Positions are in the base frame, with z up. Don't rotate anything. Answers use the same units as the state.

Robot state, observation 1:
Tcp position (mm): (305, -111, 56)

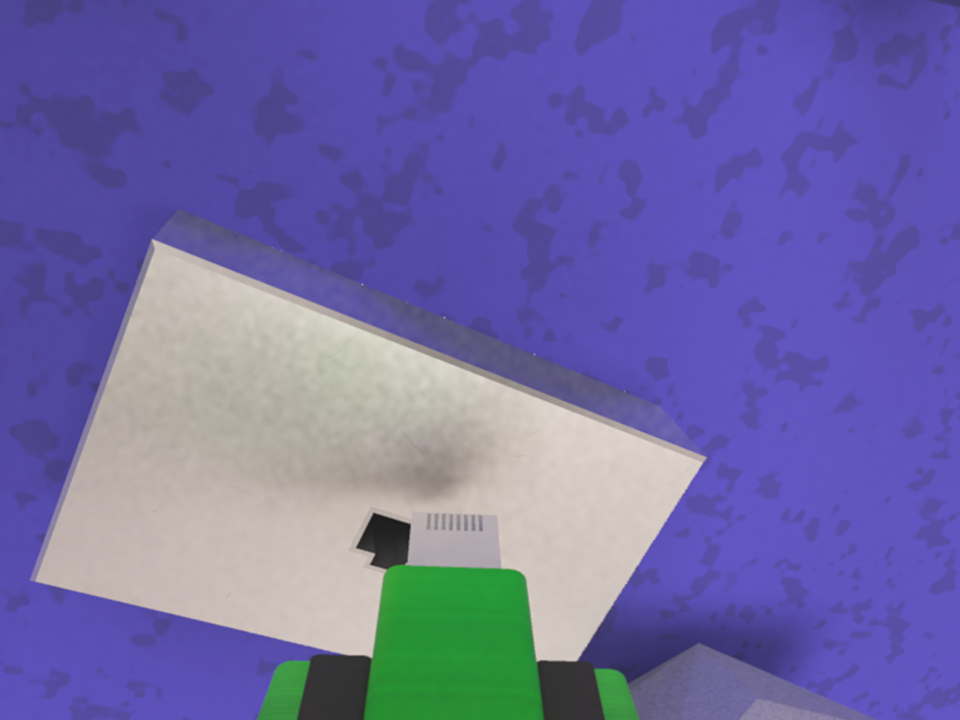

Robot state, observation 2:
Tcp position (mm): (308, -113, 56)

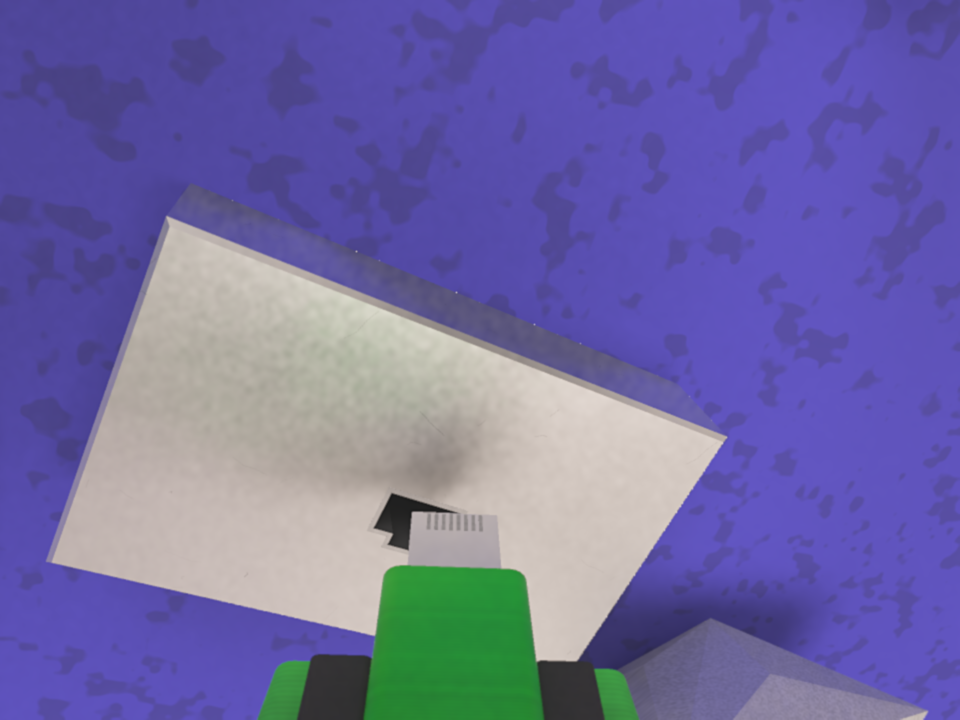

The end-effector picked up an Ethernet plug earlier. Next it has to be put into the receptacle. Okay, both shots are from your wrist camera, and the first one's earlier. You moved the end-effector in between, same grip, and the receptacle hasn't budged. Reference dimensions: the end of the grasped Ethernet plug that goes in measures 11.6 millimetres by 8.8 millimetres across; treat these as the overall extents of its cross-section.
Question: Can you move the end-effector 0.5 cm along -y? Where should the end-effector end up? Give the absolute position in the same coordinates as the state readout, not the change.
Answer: (308, -118, 56)
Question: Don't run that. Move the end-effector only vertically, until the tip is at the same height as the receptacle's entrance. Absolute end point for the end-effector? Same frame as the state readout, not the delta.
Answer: (308, -113, 45)
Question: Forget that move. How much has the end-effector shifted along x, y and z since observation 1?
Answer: (3, -2, 0)
